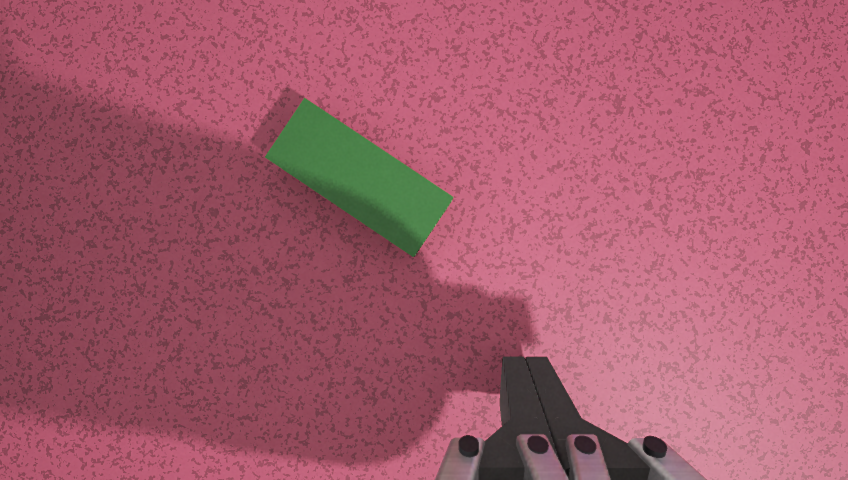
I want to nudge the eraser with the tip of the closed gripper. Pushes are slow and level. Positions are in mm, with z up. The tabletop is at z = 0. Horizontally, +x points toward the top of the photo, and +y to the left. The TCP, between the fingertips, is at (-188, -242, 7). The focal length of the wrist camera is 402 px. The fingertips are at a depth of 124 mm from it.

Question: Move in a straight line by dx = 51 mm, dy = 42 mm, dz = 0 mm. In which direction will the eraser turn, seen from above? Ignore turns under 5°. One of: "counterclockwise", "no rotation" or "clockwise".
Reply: no rotation

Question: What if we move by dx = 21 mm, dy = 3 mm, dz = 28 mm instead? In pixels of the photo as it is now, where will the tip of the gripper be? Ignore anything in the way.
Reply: (537, 333)

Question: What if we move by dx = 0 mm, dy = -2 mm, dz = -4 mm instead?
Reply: (525, 376)

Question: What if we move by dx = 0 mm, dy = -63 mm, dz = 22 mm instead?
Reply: (794, 412)
